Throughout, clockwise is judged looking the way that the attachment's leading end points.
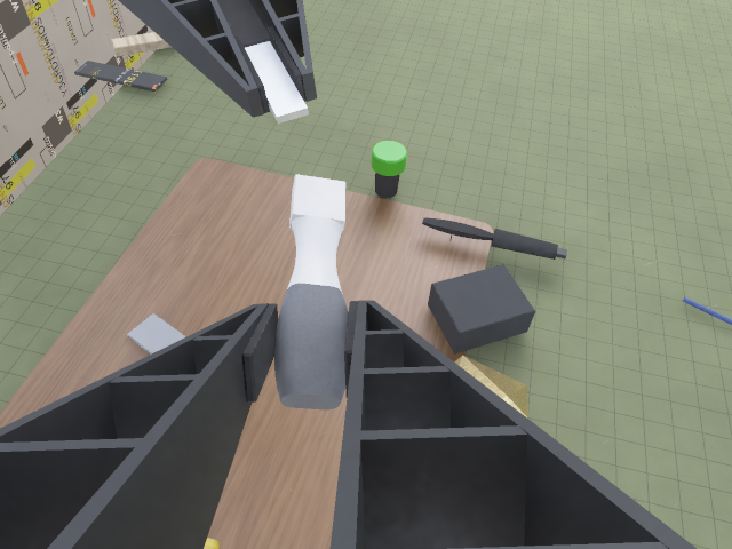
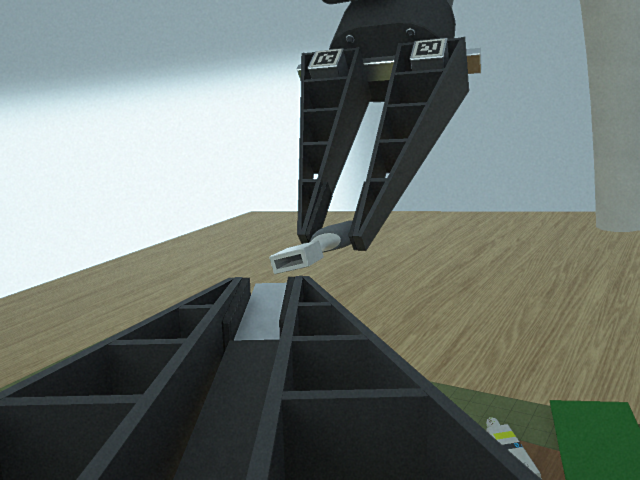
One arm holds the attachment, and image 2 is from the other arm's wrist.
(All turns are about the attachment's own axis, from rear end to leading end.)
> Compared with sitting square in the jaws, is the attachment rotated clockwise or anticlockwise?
Clockwise
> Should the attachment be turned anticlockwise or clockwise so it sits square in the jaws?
Anticlockwise
